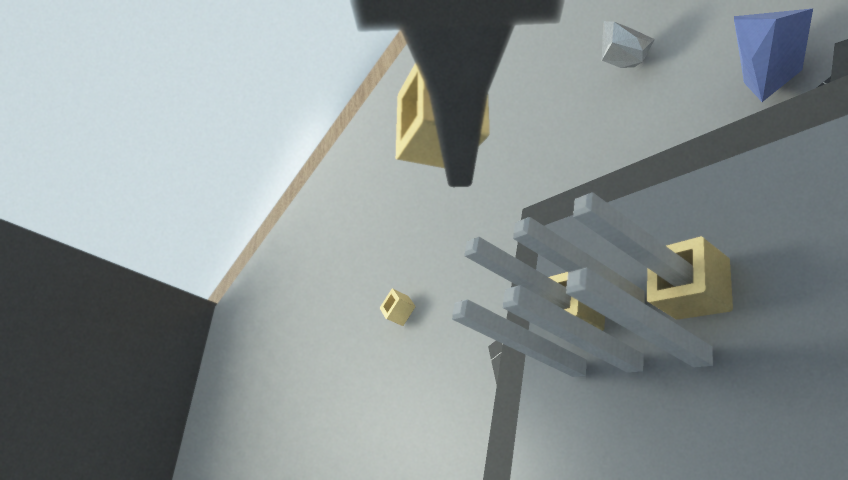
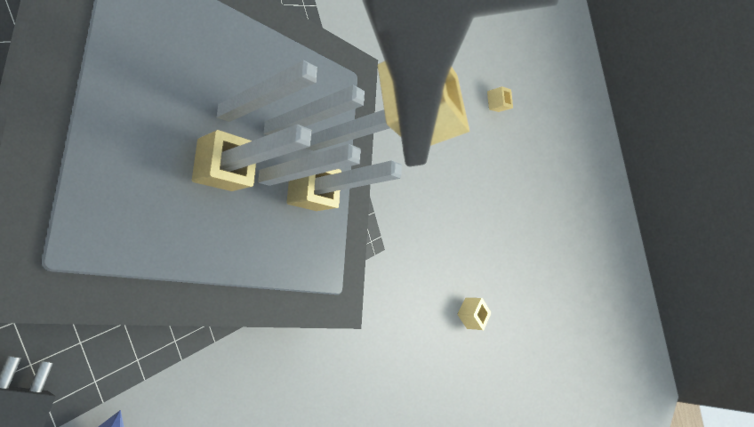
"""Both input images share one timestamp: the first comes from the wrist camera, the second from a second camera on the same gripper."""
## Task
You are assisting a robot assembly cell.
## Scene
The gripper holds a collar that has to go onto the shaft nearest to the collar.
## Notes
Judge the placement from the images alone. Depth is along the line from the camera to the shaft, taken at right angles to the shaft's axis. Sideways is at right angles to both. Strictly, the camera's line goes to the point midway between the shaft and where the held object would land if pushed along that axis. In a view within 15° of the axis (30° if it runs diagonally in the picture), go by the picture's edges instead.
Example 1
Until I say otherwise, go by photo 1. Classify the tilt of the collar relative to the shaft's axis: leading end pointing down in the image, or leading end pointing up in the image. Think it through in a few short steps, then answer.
Leading end at (471, 120)
10 mm back along its center line: (436, 112)
If it were straight, that would be at (442, 99)
The difference has a component of 14.0 px down in the image
At about 3.94 px/mm, that's 14.0 / 3.94 = 3.6 mm
Its rear end leans asin(3.6 / 10) = 21° that way, so its leading end points up in the image
=> Up

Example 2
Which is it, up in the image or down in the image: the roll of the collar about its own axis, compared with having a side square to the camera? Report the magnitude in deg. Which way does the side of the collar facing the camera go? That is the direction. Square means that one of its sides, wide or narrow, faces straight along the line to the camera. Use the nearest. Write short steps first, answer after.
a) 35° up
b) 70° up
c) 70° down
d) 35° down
Across its leading end, its midline runs from (470, 87) to (472, 154)
Square to the camera, that would run from (480, 80) to (462, 158)
So it's rolled about 35° up in the image
=> a

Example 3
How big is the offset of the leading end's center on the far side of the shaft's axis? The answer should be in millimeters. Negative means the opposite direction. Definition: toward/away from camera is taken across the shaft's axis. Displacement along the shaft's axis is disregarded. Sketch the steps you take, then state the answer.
Photo 1: leading end at (471, 120), shaft at (580, 202)
Photo 2: leading end at (397, 109), shaft at (305, 134)
Let g be the gap along the axis, d the offset away from photo 1's camera, and s the offset downward in photo 1
s ≈ -1.1 mm
In photo 1 it looks 35.8 mm out along the axis: 0.78 g + 0.63 d = 35.8
In photo 2 it looks 1.5 mm across the axis (down is positive): 0.97 d - 0.23 s = 1.5
Solving: g = 44.9 mm, d = 1.3 mm
=> 1.3

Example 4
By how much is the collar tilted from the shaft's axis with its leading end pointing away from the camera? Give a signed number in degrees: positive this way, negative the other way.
-2
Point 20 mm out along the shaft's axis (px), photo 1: (535, 170)
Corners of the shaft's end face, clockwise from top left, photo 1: (575, 199), (586, 194), (585, 206), (574, 210)
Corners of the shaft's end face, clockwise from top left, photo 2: (301, 127), (310, 131), (309, 142), (300, 138)
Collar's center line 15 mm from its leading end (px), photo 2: (443, 90)
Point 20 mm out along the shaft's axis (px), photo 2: (342, 122)
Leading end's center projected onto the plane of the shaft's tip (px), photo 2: (305, 139)
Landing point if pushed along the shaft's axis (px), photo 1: (580, 198)
